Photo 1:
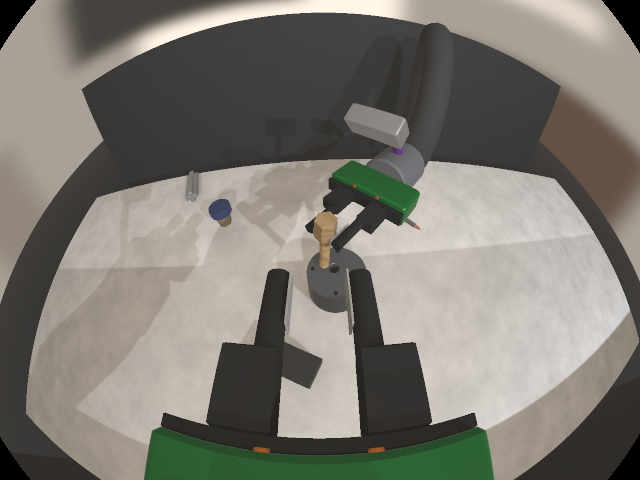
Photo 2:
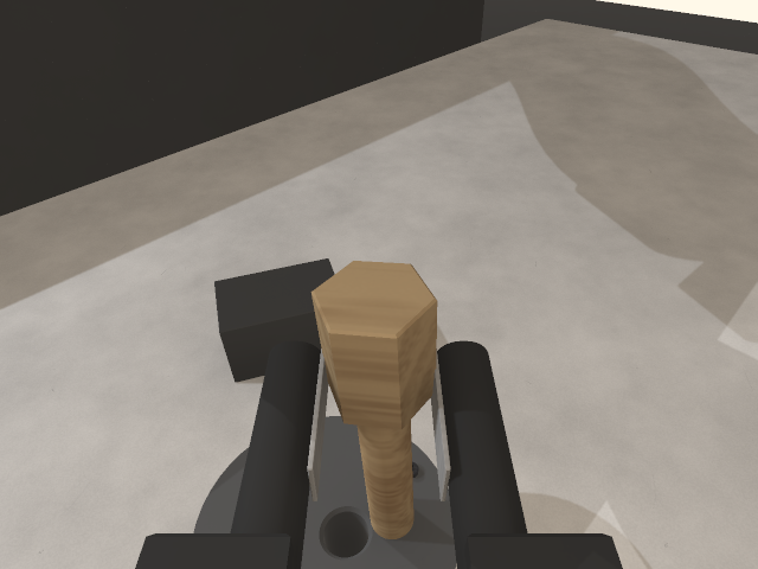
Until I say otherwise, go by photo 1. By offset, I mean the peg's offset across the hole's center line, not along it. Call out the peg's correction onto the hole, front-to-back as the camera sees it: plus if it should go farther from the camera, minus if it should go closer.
-5 mm

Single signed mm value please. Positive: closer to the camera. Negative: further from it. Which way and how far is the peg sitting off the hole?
-5

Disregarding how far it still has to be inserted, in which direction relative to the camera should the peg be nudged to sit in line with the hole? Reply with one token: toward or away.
toward

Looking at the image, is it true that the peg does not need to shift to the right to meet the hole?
No
